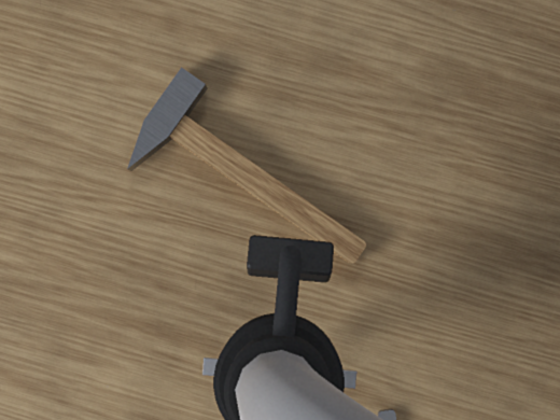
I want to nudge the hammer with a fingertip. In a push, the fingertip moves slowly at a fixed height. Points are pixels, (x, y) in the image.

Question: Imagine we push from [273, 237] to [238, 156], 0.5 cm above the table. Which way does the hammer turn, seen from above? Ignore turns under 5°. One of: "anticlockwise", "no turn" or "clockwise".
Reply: anticlockwise
